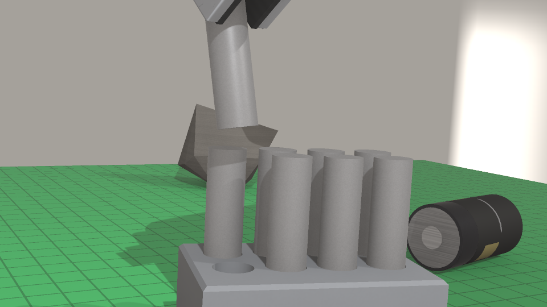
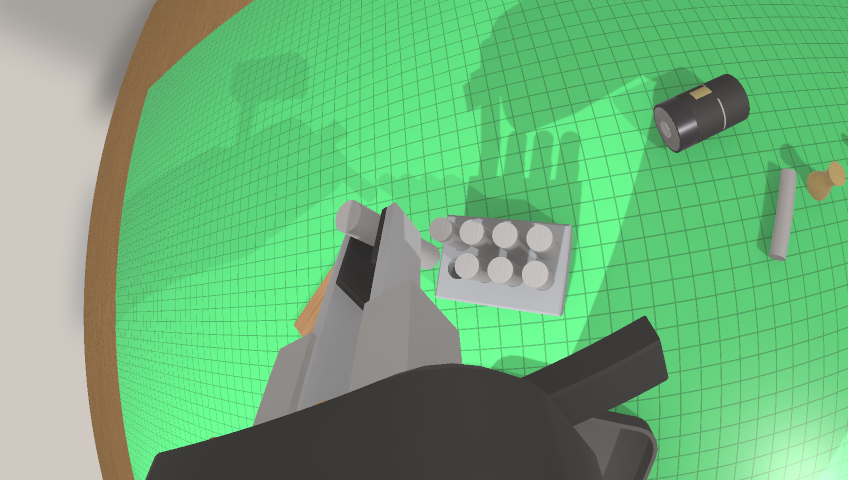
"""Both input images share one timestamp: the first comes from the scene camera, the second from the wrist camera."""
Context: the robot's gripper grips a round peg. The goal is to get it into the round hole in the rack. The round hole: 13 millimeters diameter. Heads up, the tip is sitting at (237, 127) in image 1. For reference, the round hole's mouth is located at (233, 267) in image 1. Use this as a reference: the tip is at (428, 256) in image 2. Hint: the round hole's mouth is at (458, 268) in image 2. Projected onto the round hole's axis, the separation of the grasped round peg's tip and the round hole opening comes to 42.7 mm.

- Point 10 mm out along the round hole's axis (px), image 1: (234, 235)
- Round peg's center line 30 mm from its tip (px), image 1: (227, 27)
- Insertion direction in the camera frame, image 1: [-0.05, 0.99, 0.10]
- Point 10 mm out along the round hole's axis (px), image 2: (452, 266)
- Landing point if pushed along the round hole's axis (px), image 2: (457, 265)
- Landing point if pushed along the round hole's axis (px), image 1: (231, 266)
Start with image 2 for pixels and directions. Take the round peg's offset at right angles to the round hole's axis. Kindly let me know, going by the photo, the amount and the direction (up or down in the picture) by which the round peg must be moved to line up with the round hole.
Down, 1.4 mm
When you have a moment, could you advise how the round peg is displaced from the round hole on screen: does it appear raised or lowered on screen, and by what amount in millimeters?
Raised, 1.4 mm
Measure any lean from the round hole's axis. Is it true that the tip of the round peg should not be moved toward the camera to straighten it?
Yes
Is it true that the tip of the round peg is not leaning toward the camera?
No
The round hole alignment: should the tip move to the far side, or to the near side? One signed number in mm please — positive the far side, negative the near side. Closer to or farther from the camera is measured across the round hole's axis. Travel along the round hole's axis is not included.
-0.6
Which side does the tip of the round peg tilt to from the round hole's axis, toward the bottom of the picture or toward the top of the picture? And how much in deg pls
Down, 5.6°
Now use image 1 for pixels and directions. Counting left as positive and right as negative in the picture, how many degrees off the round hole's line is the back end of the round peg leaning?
9.0°
